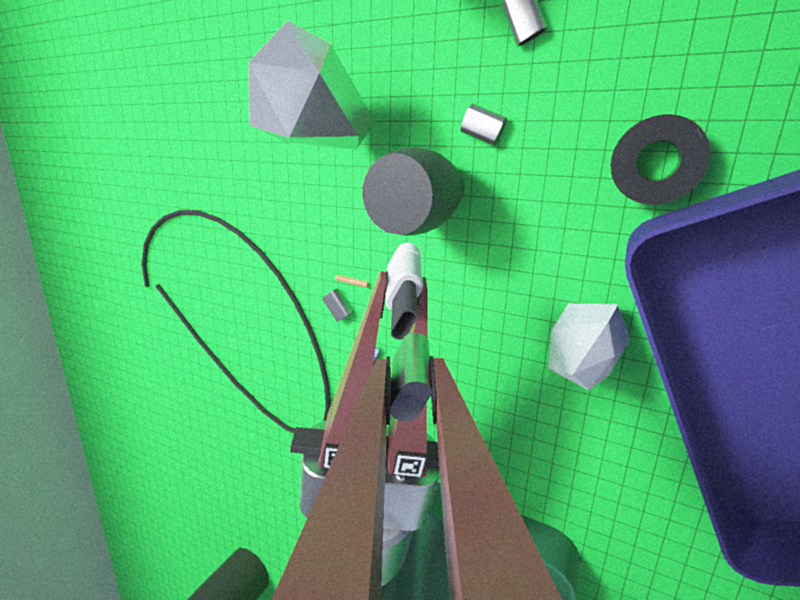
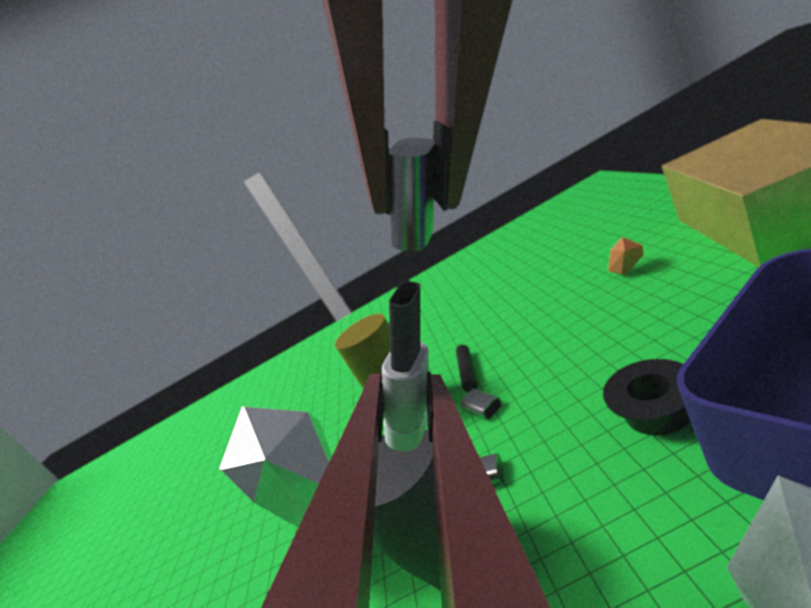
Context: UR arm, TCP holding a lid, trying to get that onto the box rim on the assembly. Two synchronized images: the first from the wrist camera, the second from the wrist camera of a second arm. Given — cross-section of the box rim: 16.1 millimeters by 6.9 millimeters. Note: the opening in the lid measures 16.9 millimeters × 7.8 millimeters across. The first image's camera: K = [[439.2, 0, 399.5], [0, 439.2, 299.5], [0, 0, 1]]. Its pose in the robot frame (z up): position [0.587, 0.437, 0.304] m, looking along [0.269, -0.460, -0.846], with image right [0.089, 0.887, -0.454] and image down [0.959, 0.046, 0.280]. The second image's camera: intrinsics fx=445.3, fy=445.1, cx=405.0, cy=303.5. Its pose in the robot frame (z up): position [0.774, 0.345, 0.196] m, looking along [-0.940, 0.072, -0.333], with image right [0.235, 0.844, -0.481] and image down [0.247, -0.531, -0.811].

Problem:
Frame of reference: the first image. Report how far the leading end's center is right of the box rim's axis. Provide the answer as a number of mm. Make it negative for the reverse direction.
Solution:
3
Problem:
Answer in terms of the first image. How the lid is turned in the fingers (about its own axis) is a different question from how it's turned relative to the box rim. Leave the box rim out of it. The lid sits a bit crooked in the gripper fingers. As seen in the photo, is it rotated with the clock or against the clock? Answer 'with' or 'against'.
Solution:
with
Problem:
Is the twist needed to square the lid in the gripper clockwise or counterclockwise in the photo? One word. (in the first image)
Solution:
counterclockwise
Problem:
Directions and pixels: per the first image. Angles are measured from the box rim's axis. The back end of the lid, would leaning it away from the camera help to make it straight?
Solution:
No
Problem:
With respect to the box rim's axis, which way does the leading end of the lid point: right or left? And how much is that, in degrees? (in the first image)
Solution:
0 degrees
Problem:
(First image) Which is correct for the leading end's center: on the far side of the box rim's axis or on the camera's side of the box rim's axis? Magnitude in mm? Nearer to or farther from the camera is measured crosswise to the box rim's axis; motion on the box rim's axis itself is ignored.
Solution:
0 mm
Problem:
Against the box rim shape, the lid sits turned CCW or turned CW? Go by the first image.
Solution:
CCW
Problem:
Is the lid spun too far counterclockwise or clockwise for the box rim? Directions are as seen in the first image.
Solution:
Counterclockwise
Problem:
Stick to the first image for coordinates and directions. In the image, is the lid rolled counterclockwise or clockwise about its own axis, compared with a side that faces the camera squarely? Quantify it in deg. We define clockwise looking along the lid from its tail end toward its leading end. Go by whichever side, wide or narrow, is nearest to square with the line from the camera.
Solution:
Clockwise, 23 degrees
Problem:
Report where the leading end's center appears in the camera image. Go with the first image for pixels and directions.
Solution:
(410, 352)
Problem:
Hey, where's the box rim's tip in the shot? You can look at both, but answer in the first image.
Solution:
(403, 325)
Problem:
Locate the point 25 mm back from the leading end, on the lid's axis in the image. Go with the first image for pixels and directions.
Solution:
(410, 402)
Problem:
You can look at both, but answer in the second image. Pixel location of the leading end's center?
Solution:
(412, 236)
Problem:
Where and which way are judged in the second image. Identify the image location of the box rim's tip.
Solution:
(405, 293)
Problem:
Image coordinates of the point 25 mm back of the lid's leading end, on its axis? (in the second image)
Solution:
(412, 146)
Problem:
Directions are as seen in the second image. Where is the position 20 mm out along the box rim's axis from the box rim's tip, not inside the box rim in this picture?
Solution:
(404, 231)
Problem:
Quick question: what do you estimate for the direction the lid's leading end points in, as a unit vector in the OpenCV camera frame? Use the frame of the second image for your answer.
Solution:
[0.01, 0.84, 0.55]
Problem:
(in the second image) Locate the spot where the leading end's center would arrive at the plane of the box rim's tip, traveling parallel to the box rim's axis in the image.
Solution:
(413, 291)
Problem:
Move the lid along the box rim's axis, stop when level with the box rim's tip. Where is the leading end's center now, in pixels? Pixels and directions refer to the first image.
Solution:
(410, 324)
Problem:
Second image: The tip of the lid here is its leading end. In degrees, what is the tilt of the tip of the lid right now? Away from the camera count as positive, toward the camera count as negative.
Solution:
+2°
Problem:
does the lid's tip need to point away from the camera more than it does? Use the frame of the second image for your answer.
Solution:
no
